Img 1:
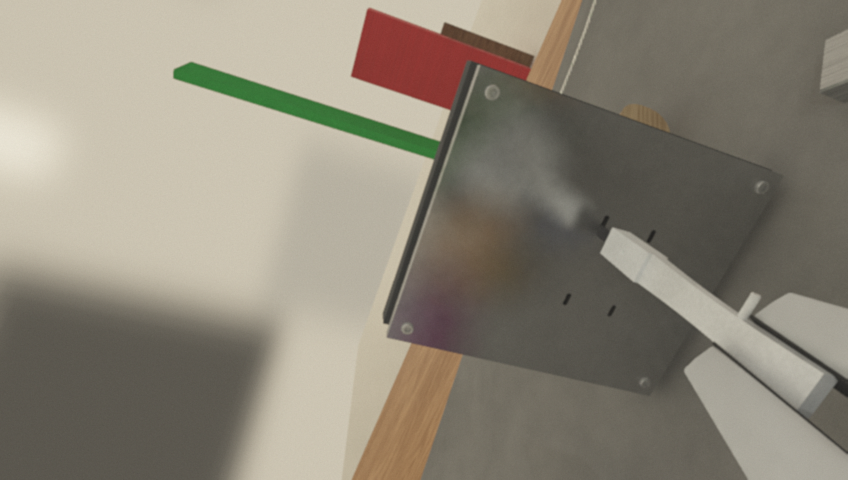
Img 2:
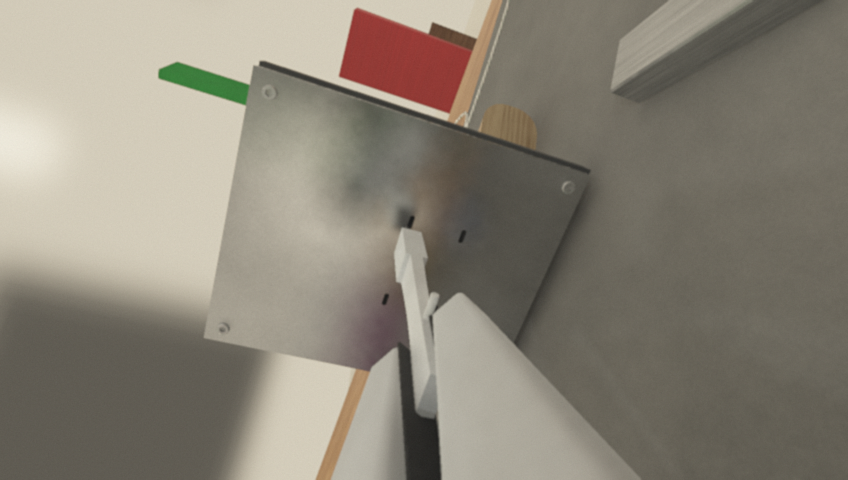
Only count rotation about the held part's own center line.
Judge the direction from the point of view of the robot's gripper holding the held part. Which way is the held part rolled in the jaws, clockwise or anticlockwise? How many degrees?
Anticlockwise, 29 degrees
